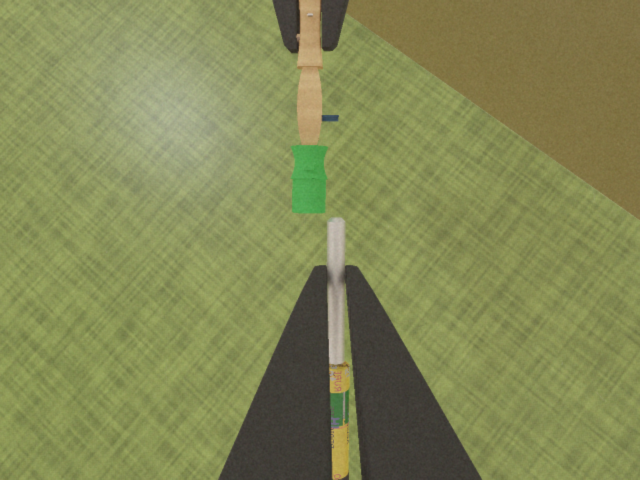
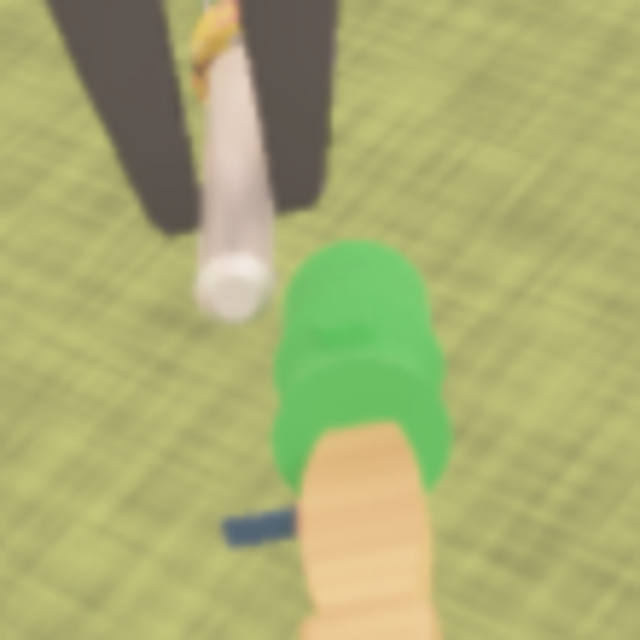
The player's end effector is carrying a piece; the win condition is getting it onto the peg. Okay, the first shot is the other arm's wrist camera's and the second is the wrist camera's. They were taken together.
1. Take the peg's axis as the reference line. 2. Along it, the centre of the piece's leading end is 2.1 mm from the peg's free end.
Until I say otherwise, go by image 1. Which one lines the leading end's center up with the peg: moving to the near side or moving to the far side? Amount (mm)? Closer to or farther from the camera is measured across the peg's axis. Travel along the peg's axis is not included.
near side, 2.4 mm
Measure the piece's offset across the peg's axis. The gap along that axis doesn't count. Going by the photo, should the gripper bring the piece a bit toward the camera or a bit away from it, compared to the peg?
A bit toward the camera, 2.4 mm.
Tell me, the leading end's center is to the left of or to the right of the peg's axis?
left
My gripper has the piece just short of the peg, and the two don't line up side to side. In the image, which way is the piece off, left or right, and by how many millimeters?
Left, 11.6 mm
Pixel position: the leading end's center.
(308,212)
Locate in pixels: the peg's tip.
(336,217)
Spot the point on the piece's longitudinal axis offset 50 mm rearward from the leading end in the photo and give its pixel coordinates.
(309,91)
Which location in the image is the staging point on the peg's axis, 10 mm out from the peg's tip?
(336,194)
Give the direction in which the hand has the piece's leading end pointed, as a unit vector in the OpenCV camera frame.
[-0.01, 0.99, 0.12]
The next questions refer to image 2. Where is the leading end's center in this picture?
(355,306)
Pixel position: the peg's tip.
(235,297)
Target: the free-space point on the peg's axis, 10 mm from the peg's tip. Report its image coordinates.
(233,341)
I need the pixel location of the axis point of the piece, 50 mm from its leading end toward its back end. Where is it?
(367,573)
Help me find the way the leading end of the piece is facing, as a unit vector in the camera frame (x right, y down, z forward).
[0.02, -0.50, 0.87]
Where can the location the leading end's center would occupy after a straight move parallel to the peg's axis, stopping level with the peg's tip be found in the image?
(355,297)
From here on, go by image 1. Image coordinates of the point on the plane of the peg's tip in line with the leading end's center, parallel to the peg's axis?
(308,217)
